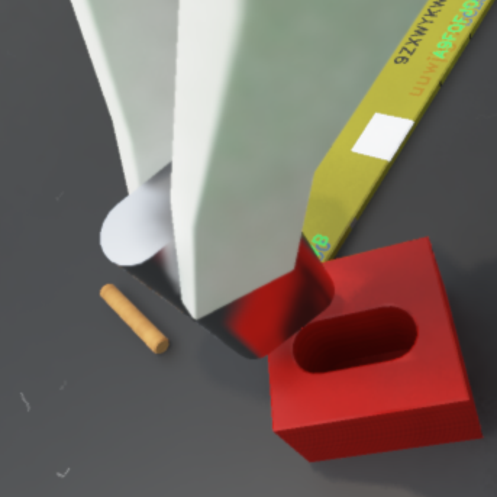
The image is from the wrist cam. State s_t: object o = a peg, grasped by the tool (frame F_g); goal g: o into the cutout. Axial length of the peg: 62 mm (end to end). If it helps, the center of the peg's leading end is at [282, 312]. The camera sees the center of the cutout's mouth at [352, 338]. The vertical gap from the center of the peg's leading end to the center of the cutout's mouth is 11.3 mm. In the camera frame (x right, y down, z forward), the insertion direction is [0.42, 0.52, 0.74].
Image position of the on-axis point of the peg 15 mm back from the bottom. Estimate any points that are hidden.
[263, 292]

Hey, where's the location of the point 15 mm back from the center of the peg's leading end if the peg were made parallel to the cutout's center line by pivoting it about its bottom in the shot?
[259, 283]

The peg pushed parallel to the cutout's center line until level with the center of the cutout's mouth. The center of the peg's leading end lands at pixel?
[297, 332]

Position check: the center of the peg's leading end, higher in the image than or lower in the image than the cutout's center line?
Higher

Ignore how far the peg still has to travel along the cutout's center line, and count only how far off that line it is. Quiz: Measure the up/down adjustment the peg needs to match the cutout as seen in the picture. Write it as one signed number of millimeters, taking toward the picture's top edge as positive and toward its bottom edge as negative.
-4.6 mm

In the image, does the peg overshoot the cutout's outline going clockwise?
No.

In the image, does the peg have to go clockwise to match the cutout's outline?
Yes.

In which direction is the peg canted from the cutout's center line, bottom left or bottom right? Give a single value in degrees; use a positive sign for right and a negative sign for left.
-2.9

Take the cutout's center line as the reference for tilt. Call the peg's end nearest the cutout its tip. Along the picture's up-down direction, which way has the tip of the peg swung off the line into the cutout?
Upward

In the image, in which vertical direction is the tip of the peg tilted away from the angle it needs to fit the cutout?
Up
